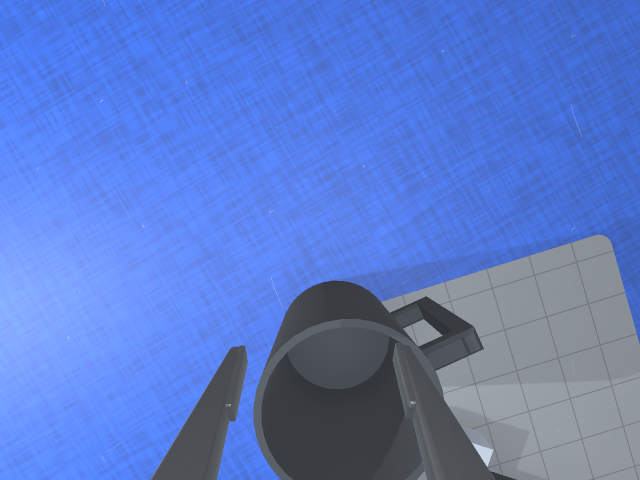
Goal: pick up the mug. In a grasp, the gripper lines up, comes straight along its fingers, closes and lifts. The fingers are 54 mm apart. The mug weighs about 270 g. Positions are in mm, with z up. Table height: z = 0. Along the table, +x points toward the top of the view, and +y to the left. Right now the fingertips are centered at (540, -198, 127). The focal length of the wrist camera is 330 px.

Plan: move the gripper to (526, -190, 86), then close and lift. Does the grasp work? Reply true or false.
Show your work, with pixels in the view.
Open fingertips: (248, 350) and (358, 349)
Their height above the table: 86 mm
Way in: clear.
The fingers overlap it by 24 mm from their tips.
Width at the pads: 12 mm
Once gripped, the pads press on it about 10° from head-on.
Weight: about 270 g
Center of mass: (349, 355)
The pads can hold that.
Answer: true

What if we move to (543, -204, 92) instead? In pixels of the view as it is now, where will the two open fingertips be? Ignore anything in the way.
(274, 320) and (389, 319)

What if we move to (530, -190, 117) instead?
(232, 370) and (368, 368)
